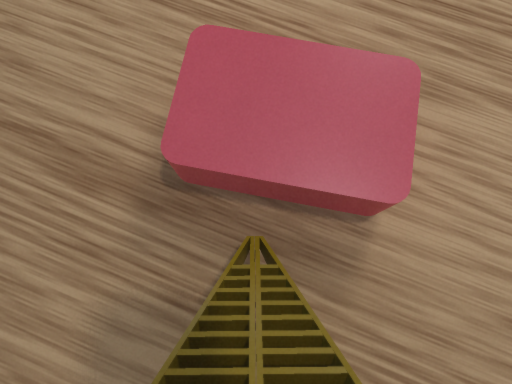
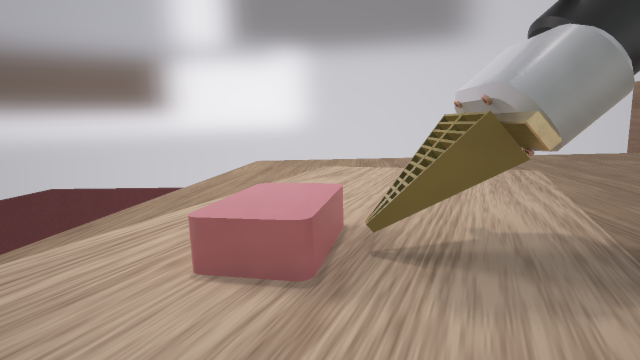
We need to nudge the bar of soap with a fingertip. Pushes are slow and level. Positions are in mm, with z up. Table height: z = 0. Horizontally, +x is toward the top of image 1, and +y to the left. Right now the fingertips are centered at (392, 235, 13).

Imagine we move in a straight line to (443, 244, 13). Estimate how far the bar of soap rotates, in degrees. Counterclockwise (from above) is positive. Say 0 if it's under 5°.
-30

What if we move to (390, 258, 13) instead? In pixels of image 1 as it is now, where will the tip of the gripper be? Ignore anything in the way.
(191, 246)

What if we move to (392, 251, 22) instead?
(205, 239)
